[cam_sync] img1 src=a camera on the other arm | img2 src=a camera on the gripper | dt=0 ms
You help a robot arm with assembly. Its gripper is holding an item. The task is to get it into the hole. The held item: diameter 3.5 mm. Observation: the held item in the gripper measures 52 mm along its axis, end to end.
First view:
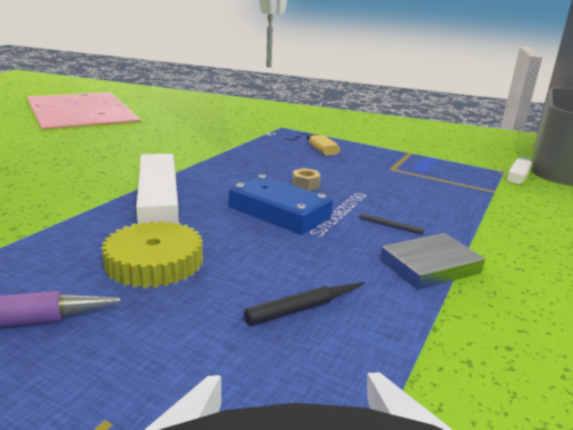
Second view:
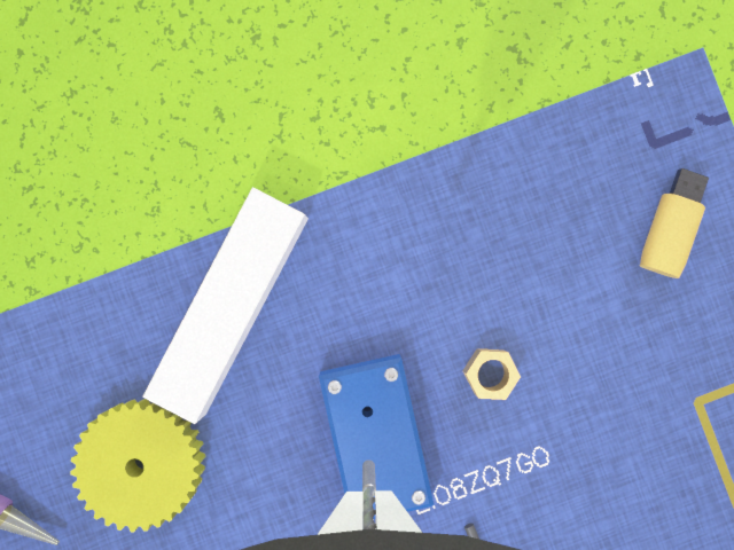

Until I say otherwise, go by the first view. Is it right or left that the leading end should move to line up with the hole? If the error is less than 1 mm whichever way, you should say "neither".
neither
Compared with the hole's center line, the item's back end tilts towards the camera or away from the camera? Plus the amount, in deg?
0°
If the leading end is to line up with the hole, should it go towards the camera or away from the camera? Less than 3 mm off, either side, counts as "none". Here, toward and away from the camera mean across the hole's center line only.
none
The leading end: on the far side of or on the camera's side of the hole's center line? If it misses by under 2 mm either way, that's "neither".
neither
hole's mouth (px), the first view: [264, 187]
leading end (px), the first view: [268, 67]
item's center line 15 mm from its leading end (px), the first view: [269, 41]
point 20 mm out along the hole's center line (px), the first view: [265, 158]
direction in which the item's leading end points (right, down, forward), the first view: [-0.05, 0.90, 0.42]
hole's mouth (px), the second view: [367, 411]
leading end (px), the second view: [368, 465]
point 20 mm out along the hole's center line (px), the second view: [368, 422]
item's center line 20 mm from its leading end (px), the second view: [369, 487]
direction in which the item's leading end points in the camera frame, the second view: [0.00, 0.01, 1.00]
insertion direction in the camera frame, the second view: [-0.01, 0.01, 1.00]
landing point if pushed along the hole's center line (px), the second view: [366, 412]
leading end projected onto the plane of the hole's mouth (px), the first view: [264, 187]
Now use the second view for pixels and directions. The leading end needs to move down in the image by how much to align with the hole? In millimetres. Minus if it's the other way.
-0.1
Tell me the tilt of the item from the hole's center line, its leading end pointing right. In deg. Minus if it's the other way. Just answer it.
0
